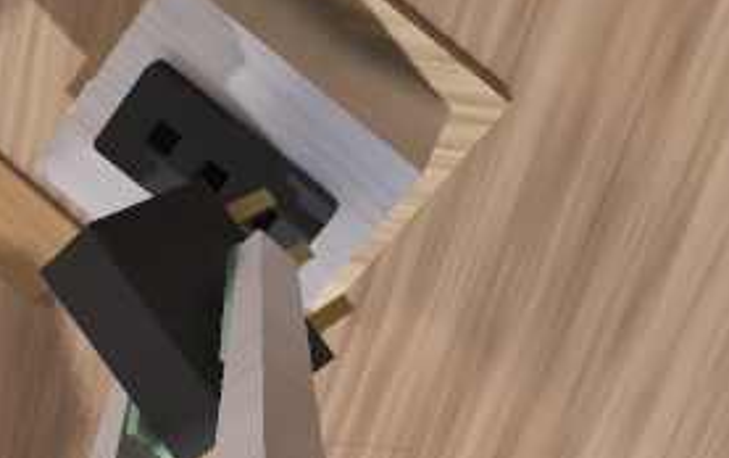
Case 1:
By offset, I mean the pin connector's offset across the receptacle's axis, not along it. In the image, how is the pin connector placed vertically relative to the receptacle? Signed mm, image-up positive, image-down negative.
-5.7 mm
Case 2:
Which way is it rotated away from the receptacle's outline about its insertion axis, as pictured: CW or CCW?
CW
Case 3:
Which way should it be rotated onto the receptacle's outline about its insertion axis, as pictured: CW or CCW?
CCW
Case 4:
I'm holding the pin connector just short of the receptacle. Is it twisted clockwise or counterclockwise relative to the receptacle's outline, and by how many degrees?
Clockwise, 10 degrees.
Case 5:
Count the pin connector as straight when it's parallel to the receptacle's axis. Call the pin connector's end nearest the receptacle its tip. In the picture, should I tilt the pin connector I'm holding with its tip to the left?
Yes
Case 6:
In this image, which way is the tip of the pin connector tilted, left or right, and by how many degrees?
Right, 15 degrees
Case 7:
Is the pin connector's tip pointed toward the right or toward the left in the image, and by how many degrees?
Toward the right, 15°
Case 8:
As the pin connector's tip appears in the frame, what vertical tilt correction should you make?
Tip tilted up
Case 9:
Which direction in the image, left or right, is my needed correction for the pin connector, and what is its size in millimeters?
Left, 14.1 mm
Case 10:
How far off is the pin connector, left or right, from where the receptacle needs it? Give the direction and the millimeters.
14.1 mm right
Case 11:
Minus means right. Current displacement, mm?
-14.1 mm
